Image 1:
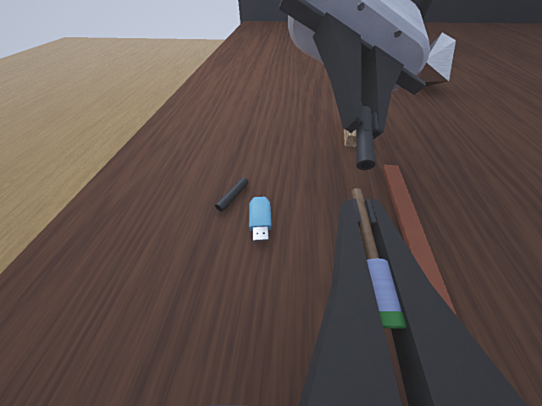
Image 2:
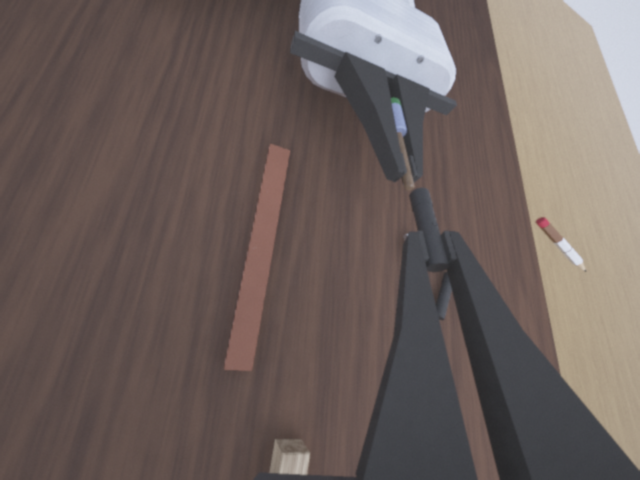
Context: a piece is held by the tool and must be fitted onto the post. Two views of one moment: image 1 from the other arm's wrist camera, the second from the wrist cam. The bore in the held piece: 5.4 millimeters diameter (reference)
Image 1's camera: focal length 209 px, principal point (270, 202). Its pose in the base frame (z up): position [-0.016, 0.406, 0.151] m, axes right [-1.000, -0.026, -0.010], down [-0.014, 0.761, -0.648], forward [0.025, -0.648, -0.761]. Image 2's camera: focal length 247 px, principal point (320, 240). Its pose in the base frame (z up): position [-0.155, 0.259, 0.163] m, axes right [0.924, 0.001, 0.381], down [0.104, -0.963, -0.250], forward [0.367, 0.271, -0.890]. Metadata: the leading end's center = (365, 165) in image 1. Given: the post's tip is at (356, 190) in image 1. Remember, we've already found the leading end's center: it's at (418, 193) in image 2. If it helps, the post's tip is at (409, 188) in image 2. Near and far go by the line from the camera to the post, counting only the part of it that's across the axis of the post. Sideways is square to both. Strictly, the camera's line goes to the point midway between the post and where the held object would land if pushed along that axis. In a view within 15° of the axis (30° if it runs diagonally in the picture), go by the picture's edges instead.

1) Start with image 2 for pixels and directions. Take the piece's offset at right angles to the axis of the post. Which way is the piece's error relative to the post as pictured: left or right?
Right
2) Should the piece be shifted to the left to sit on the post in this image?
Yes
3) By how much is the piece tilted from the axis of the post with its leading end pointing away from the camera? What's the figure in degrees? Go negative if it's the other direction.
10
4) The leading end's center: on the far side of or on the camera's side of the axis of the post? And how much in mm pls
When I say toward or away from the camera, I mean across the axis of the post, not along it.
camera's side, 9.2 mm
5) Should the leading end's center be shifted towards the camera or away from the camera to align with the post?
away
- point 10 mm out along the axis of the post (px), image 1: (352, 176)
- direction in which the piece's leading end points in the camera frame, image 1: [-0.15, 0.89, -0.43]
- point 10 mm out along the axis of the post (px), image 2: (413, 203)
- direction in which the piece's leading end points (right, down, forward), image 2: [0.03, -0.85, 0.53]
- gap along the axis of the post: 10.2 mm
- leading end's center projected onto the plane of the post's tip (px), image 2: (414, 177)
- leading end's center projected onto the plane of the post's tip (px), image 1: (370, 180)
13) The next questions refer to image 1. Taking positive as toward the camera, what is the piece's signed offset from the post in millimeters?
+5.9 mm
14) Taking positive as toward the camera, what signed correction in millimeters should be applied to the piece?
-5.9 mm
